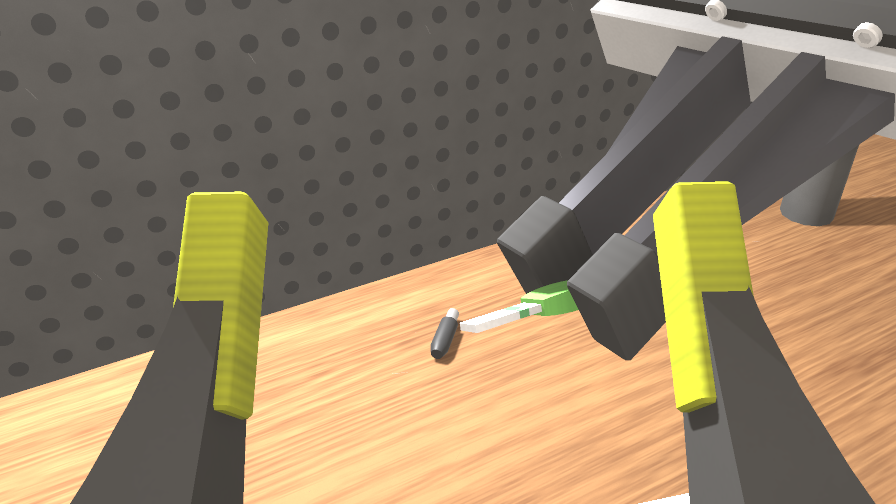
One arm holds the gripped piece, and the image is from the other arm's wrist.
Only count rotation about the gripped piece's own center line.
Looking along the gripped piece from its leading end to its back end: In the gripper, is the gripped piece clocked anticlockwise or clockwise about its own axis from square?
Anticlockwise
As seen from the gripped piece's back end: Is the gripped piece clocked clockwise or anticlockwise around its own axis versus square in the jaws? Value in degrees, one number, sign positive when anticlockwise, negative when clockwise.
-23
